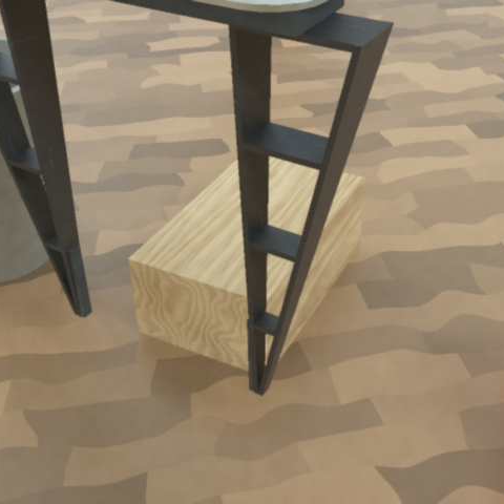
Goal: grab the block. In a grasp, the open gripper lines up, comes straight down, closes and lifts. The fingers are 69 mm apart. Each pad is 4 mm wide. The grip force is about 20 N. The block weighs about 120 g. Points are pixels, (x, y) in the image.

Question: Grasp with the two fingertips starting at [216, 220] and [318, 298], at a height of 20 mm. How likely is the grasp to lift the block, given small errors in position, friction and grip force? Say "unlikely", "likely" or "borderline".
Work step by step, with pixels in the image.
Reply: Way in: a finger hits the block at [210, 189].
Answer: unlikely
